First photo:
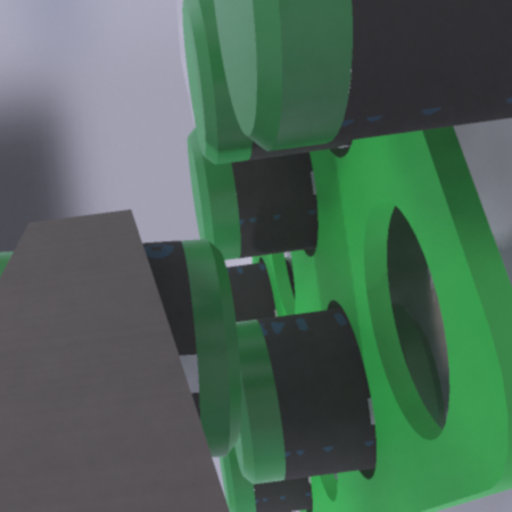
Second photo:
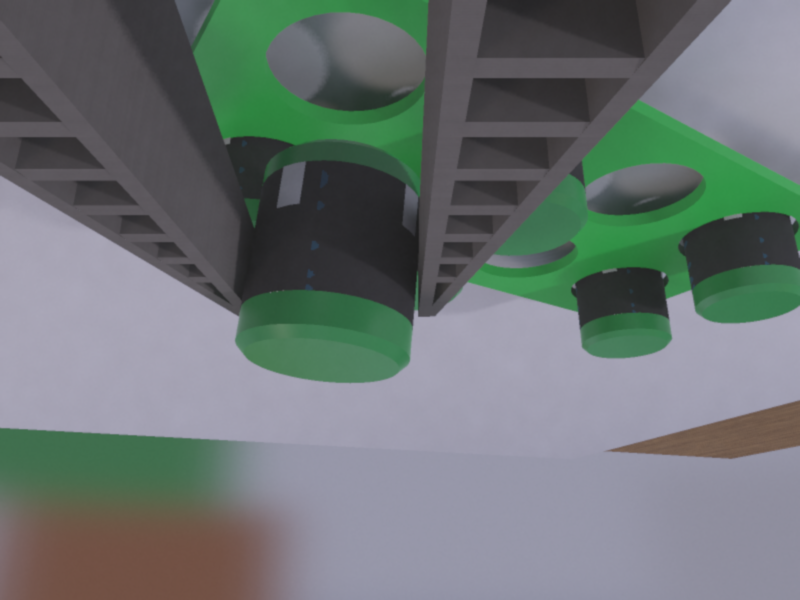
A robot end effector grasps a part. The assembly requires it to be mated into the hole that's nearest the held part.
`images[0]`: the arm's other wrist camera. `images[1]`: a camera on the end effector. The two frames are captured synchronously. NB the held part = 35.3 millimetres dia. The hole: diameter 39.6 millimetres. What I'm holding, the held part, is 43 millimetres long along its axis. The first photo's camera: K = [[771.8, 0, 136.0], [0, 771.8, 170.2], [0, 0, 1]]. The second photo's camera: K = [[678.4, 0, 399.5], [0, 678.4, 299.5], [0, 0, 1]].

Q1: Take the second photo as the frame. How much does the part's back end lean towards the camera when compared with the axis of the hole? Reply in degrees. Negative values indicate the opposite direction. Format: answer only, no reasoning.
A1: -0.7
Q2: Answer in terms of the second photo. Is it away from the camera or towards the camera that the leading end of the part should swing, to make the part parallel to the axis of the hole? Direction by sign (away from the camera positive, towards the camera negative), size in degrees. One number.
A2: 0.7
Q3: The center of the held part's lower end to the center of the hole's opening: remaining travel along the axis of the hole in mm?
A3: 30 mm
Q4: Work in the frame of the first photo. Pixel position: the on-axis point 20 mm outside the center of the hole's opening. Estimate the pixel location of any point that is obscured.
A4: (281, 332)
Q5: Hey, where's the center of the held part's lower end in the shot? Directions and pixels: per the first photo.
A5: (225, 343)
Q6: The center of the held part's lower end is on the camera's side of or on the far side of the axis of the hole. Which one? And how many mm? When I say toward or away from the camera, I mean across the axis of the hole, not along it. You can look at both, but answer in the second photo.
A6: Camera's side, 1 mm
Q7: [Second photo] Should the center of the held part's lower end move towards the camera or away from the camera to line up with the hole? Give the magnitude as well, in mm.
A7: Away, 1 mm
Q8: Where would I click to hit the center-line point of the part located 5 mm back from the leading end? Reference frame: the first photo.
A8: (195, 345)
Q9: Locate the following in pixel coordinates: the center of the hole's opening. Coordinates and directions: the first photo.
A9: (400, 316)
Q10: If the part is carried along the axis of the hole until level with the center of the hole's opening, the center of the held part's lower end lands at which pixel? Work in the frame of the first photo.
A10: (401, 320)
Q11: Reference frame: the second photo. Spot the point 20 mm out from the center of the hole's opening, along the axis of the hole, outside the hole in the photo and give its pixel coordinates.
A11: (345, 145)
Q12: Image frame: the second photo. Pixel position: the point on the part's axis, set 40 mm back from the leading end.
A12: (323, 350)
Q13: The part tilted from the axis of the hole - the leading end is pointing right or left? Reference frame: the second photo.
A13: Right
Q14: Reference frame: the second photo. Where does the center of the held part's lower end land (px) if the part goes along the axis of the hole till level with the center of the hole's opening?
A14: (349, 73)
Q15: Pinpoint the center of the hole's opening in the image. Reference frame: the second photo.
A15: (347, 74)
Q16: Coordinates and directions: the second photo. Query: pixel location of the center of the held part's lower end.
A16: (345, 180)
